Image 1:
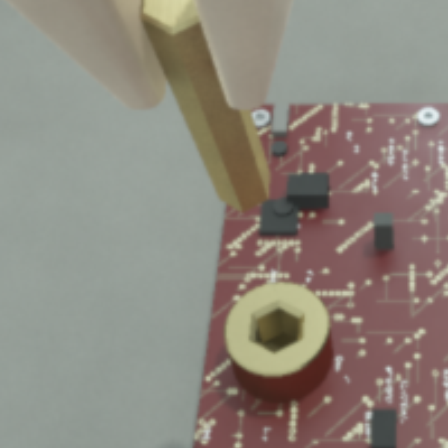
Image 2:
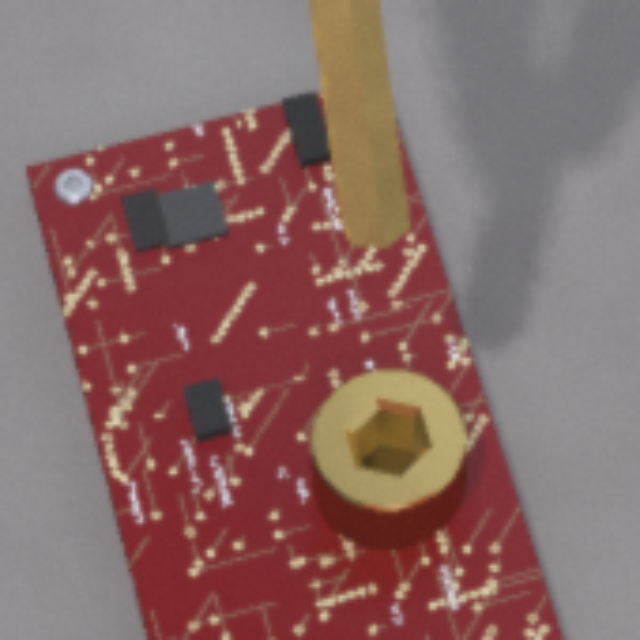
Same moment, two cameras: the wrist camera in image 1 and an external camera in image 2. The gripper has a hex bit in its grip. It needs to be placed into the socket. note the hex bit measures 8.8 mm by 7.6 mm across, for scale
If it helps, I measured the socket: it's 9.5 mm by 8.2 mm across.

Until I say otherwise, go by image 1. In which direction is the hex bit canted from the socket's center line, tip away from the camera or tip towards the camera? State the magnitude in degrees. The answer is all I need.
16° away
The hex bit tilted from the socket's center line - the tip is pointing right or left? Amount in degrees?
3° right
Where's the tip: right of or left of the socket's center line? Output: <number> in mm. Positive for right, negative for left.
-0.7
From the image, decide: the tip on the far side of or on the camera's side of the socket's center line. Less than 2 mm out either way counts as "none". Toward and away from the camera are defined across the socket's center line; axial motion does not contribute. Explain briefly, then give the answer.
Image 1: tip at [245, 187], socket at [276, 326]
Image 2: tip at [376, 228], socket at [388, 437]
Let g be the gap along the axis, d the offset away from image 1's camera, and s the offset to the right in image 1
s ≈ -0.7 mm
In image 1 it looks 21.9 mm out along the axis: 0.52 g + 0.86 d = 21.9
In image 2 it looks 24.8 mm out along the axis: 0.47 g - 0.78 d - 0.42 s = 24.8
Solving: g = 47.1 mm, d = -3.0 mm
Answer: camera's side
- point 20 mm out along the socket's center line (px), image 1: [265, 268]
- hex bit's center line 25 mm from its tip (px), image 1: [221, 122]
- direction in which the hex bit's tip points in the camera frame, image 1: [0.00, 0.43, 0.90]
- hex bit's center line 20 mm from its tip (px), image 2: [358, 105]
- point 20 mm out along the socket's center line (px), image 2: [386, 361]
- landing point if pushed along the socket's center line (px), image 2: [381, 416]
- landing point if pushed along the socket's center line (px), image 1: [275, 340]
